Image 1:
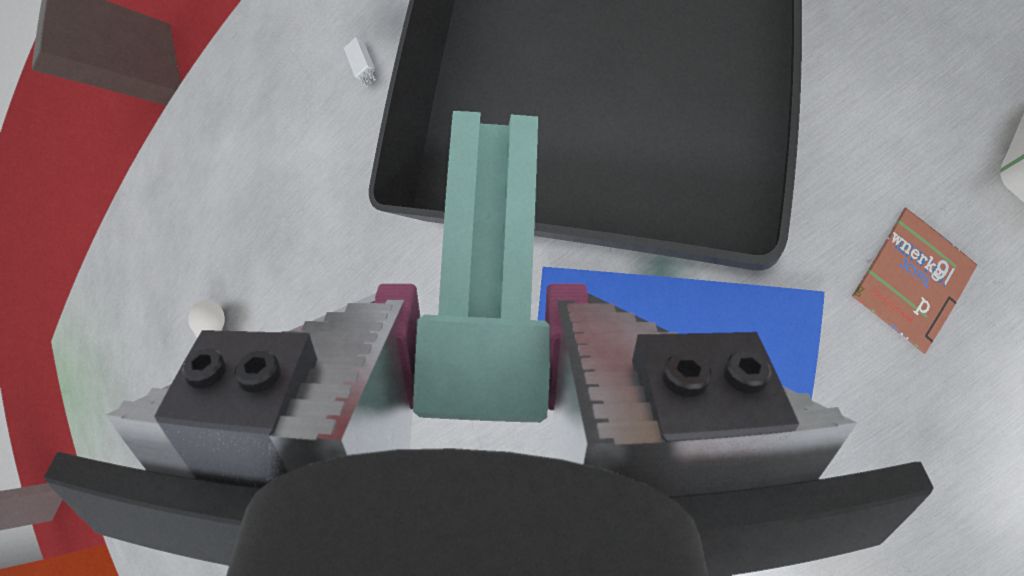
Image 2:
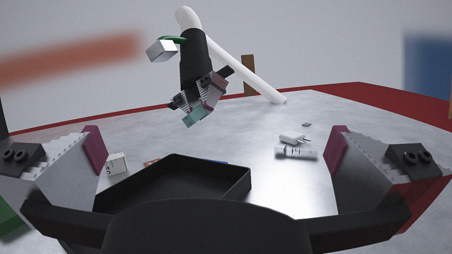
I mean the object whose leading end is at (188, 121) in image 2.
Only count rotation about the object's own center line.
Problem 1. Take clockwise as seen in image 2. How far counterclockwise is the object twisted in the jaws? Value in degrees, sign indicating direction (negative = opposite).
5
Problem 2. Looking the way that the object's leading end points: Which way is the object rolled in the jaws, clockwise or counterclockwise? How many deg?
Clockwise, 5°
